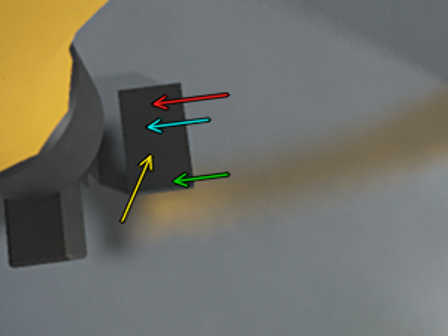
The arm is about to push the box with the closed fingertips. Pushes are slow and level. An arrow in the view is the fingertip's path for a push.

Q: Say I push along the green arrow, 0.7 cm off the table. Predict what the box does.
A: It slides, and turns clockwise by about 25° (seen from above).
